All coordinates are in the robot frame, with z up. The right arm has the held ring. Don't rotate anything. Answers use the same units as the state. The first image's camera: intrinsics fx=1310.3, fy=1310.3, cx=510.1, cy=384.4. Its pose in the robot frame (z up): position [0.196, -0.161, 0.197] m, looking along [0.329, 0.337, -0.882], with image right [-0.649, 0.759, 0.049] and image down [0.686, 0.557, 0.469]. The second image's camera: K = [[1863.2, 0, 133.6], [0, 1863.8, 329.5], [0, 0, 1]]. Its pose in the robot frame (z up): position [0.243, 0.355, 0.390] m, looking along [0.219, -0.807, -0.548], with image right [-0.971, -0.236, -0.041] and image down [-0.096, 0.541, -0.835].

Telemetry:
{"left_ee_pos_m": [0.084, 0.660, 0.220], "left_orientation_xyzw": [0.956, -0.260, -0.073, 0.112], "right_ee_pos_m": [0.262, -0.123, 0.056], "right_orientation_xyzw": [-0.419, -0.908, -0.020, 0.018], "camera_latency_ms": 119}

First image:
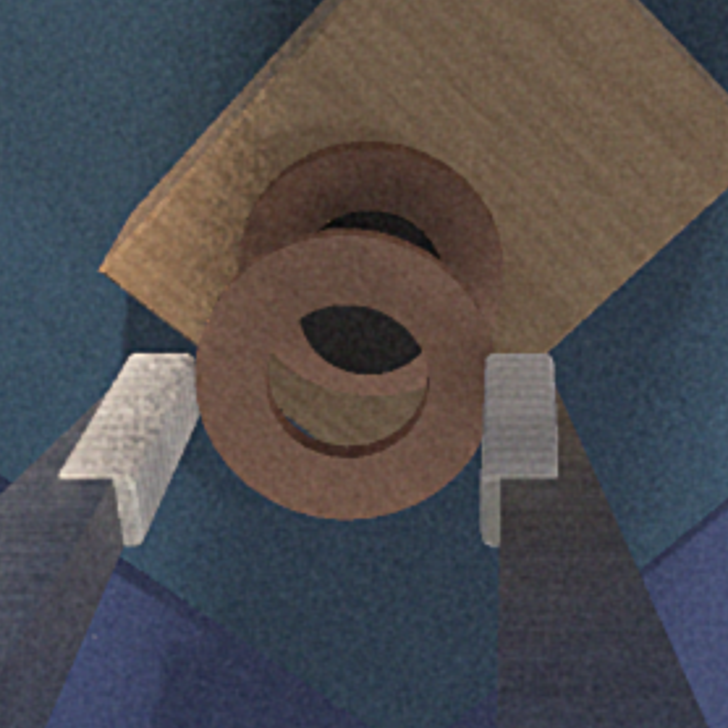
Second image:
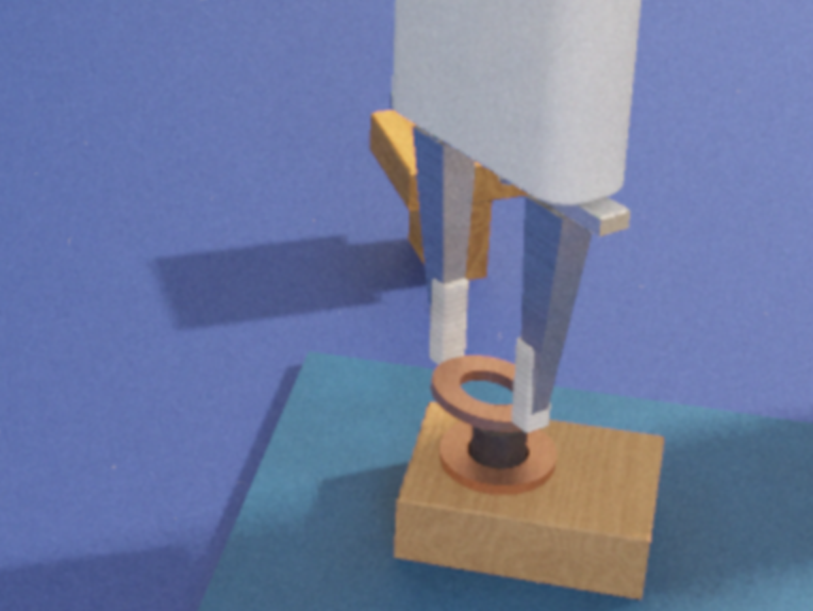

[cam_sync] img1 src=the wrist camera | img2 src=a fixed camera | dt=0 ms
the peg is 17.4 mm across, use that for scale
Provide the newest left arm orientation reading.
[0.956, -0.260, -0.073, 0.112]
